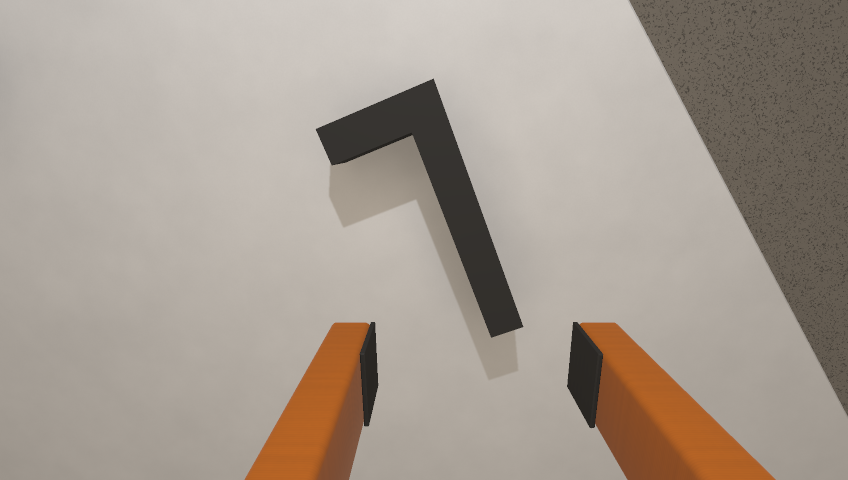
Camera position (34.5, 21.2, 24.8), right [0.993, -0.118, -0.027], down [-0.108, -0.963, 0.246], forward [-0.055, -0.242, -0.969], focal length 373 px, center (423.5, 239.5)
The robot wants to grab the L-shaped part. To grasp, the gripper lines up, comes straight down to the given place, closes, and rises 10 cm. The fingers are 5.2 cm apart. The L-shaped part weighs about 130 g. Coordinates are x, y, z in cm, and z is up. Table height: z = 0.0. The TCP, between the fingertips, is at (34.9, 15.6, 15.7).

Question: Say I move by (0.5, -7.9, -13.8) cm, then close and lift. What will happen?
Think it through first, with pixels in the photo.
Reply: Open fingertips: (431, 346) and (507, 347)
Their height above the table: 1.9 cm
Way in: clear.
Between the pads: nothing. They close 0.5 cm to the side of it.
Answer: The fingers miss it, and close on air.
